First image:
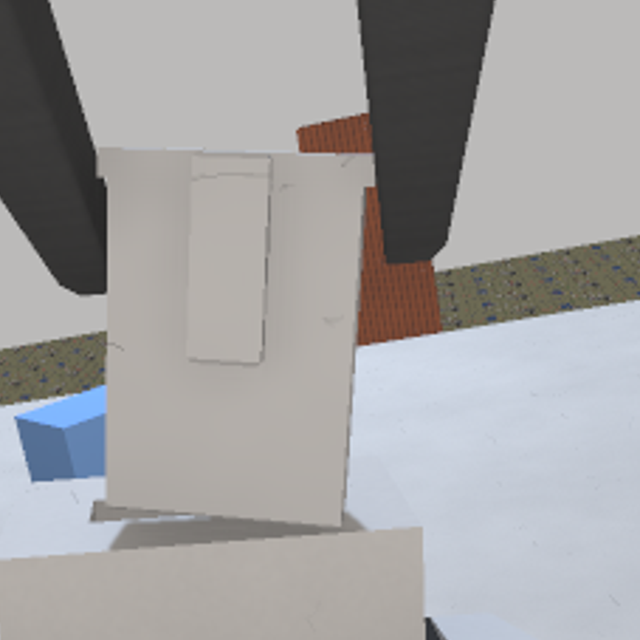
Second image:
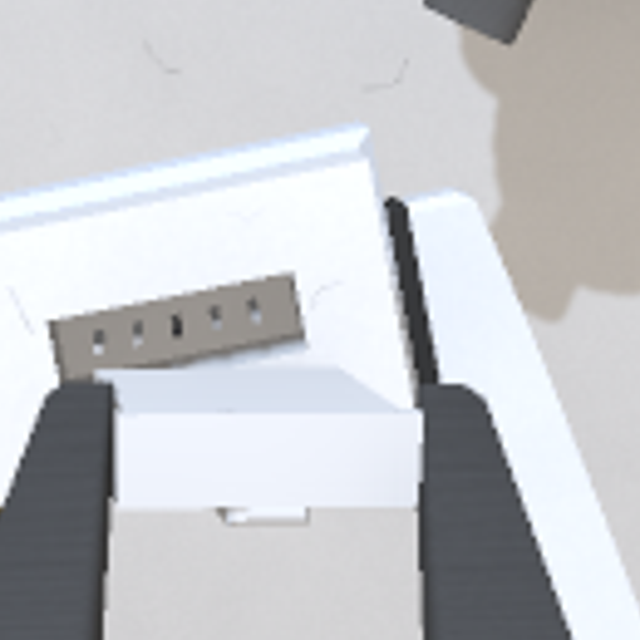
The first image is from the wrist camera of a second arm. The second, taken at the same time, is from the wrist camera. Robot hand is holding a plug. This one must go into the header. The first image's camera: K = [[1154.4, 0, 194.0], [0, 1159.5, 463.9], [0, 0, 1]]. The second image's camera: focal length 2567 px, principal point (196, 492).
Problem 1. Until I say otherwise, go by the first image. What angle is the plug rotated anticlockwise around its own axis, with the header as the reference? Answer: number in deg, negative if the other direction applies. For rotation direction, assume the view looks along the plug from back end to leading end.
-12

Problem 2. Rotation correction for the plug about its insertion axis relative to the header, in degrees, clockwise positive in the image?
-12

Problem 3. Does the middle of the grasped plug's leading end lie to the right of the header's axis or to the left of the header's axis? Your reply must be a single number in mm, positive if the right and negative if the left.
1.9

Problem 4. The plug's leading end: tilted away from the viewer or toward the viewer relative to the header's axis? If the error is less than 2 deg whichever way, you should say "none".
none

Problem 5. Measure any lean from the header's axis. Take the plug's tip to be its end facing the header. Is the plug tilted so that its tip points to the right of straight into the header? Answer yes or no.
no

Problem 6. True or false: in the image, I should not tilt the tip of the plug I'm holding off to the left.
True

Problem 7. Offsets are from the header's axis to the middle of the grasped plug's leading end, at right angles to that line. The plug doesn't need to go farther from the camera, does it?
Yes, it does.

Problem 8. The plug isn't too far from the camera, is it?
No, it isn't.
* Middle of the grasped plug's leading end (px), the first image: (226, 508)
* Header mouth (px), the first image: (202, 502)
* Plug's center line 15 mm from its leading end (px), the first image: (234, 315)
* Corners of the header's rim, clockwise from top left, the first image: (93, 500), (310, 483), (318, 504), (88, 522)
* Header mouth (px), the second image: (177, 335)
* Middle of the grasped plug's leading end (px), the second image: (216, 404)
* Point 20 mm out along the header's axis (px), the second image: (180, 374)
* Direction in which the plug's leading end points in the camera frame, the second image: [-0.12, -0.17, 0.98]
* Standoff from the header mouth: 1.1 mm
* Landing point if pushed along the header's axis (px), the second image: (216, 402)
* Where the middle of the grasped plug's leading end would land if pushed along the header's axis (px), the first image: (227, 522)

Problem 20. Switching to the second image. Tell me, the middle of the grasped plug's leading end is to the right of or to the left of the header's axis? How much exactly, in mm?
2.8 mm right

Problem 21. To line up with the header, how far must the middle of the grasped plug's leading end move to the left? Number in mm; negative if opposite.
2.8

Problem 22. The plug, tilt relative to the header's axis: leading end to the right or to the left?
Left

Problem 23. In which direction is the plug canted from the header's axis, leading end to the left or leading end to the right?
Left
